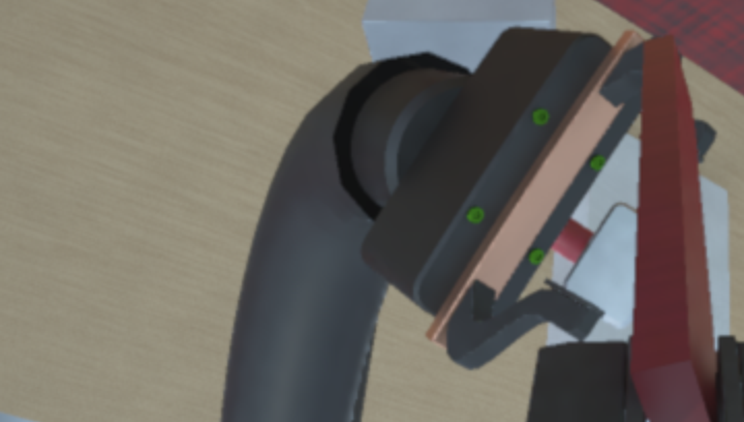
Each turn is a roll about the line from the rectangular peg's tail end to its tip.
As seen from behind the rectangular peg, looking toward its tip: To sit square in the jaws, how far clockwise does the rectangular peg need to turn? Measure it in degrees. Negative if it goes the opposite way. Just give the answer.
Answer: 15
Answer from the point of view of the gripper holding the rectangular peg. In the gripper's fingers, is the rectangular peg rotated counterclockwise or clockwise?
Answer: counterclockwise
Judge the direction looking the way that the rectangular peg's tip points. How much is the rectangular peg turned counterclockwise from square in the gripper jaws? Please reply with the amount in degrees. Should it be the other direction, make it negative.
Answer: 15
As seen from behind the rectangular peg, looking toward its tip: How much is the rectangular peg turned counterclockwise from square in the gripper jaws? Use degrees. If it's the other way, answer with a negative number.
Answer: 15
